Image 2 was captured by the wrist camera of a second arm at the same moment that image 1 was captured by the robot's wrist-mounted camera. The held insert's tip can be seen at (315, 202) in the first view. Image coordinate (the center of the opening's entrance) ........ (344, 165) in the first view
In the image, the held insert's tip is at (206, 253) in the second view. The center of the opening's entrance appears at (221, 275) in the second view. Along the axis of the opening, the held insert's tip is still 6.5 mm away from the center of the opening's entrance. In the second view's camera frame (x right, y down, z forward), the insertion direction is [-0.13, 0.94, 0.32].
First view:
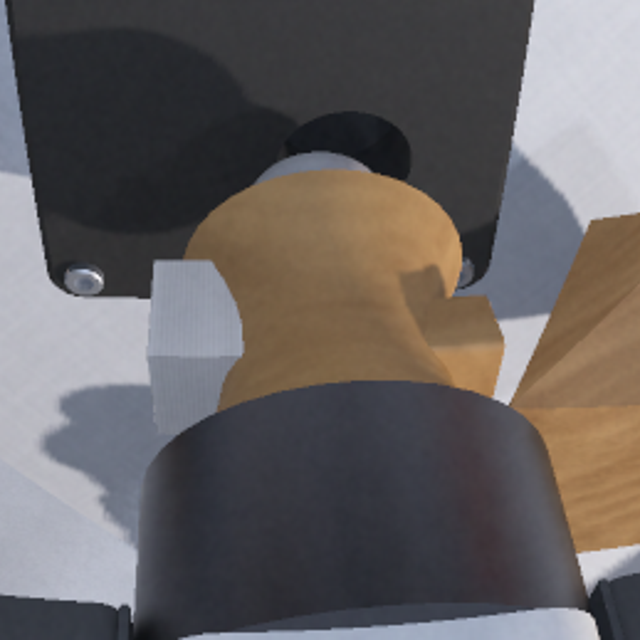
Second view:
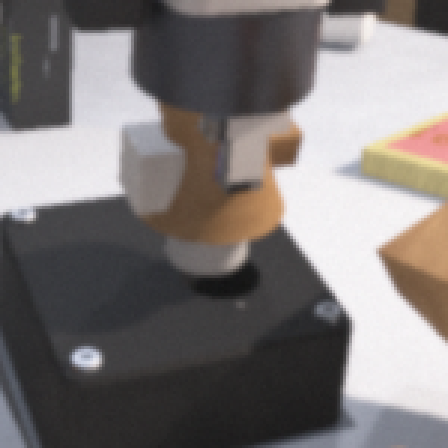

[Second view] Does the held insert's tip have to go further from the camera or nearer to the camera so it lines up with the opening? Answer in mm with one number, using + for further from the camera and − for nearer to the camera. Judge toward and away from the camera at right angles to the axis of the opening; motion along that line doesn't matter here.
2.0
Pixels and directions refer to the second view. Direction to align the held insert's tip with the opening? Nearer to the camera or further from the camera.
Further
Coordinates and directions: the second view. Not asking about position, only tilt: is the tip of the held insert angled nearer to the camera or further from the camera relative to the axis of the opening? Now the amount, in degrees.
0 deg
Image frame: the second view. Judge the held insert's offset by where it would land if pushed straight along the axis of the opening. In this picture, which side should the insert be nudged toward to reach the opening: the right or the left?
It should be nudged toward the right.
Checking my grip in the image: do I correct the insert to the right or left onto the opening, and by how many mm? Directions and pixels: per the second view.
Right, 3.6 mm
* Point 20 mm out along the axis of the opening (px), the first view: (361, 278)
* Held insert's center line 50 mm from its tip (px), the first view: (354, 570)
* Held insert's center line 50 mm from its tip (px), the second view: (226, 39)
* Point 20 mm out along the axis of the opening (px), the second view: (229, 194)
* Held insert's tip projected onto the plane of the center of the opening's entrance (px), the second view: (203, 279)
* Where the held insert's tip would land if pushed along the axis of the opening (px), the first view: (311, 168)
